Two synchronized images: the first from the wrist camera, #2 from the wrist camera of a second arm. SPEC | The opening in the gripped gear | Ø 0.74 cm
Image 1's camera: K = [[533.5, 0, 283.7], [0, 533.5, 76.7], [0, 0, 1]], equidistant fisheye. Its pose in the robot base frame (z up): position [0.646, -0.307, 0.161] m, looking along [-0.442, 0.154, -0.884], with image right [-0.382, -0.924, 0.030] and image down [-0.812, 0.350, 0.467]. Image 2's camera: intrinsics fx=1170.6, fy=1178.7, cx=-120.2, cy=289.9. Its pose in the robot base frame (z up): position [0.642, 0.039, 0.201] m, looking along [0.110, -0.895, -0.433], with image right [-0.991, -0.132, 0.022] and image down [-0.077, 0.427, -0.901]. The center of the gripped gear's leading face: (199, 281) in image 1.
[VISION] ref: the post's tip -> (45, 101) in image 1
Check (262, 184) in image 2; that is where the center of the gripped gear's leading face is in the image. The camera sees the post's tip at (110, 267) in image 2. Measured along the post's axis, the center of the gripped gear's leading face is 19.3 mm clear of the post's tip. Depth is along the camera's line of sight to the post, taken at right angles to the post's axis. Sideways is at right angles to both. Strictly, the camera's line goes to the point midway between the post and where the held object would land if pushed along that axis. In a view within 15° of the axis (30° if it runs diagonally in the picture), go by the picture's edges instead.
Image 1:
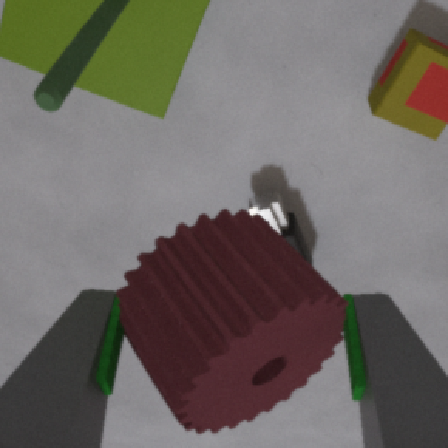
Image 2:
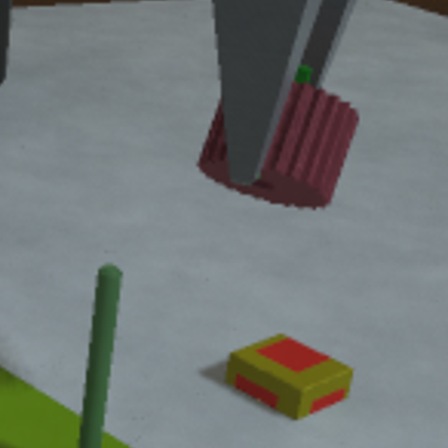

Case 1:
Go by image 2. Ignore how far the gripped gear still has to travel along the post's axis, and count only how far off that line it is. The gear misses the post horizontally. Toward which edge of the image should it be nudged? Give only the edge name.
left
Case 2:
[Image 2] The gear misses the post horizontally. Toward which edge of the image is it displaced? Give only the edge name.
right
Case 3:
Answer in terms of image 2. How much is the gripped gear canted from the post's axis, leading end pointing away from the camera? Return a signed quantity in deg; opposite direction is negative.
-33
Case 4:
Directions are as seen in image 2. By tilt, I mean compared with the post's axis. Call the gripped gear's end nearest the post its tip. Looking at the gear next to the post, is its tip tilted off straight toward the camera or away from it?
Its tip is tilted off toward the camera.
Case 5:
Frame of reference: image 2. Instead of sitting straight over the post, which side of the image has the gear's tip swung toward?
Left
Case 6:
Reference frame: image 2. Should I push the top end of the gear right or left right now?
Left
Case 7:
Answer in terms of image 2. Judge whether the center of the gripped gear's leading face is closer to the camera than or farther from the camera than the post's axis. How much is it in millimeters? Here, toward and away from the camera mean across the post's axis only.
22.8 mm farther
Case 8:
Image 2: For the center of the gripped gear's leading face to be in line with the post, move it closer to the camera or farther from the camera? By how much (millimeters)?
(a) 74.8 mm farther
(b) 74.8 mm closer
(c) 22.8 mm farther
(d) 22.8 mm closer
d
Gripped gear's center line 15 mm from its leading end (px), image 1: (242, 336)
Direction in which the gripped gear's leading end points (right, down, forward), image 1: [-0.59, -0.42, 0.69]
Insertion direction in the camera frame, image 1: [-0.03, -0.47, 0.88]
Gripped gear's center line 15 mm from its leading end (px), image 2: (280, 131)
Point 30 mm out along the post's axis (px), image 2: (123, 157)
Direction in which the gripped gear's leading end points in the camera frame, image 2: [-0.35, 0.94, -0.06]
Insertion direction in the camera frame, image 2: [-0.02, 0.90, 0.43]
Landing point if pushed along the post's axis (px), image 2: (250, 251)
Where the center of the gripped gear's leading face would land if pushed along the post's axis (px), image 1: (207, 214)
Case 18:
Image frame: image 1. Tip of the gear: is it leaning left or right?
Left.
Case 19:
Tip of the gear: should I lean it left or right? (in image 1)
Right.
